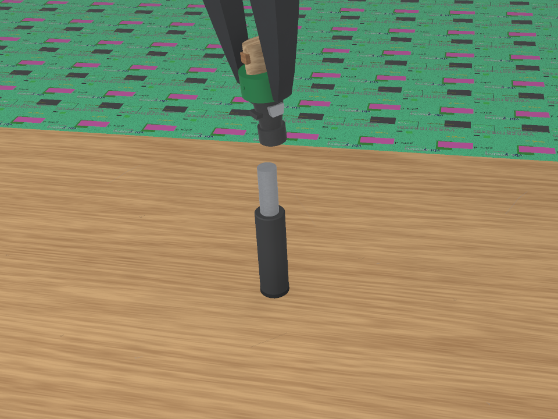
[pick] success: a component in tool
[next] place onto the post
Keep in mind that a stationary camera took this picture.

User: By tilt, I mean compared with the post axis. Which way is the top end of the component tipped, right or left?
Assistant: It's tipped left.
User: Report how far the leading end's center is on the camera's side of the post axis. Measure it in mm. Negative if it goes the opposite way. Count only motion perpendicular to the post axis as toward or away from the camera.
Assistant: -3
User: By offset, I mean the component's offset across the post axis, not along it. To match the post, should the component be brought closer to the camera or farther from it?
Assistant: Closer
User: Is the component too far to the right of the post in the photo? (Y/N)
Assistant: Y
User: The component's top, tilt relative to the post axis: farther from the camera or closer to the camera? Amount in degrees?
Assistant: 0.1° closer
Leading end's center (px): [273, 139]
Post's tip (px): [266, 167]
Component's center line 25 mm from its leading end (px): [267, 99]
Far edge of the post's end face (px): [266, 162]
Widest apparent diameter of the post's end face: 20 px
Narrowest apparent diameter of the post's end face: 10 px
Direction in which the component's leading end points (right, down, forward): [0.11, 0.83, 0.55]
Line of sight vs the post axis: 59.8°
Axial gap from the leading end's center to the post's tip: 15 mm
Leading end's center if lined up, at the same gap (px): [265, 143]
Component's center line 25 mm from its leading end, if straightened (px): [270, 99]
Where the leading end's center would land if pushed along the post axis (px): [274, 163]
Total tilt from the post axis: 3.8°
